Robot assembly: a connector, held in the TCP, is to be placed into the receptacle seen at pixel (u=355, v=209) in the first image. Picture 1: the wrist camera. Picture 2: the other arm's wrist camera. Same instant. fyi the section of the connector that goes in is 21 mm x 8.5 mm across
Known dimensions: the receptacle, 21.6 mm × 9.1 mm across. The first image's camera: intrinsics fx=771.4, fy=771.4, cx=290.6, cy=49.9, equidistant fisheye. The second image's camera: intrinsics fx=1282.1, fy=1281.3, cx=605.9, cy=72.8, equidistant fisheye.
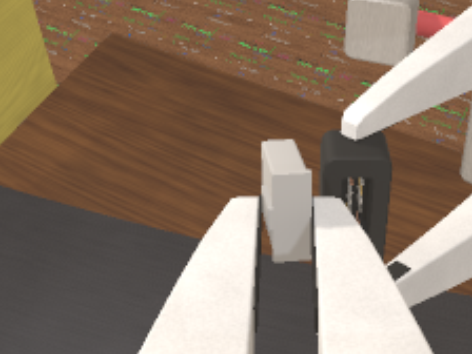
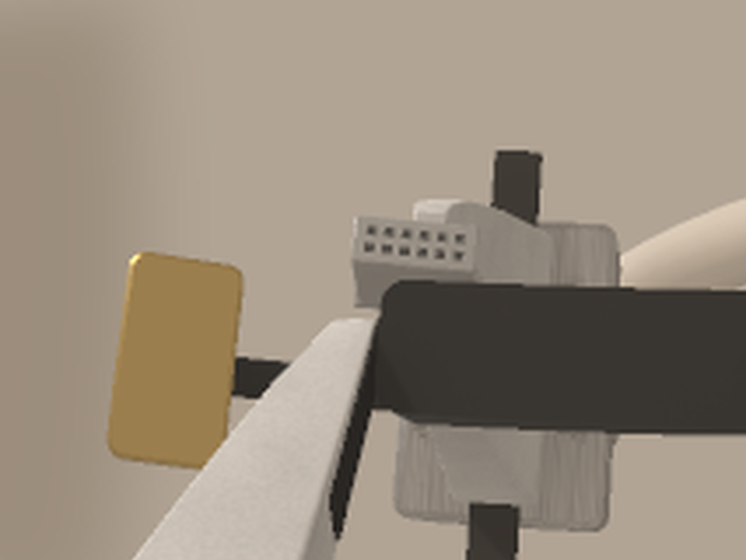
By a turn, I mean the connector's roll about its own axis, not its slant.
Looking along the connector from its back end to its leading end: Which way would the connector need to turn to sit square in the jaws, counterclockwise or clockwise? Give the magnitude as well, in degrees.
1 degree clockwise
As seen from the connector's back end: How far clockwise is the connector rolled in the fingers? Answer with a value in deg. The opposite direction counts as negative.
-1
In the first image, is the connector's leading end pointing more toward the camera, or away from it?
away
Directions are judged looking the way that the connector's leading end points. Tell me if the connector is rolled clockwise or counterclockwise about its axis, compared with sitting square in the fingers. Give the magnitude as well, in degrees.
1 degree counterclockwise
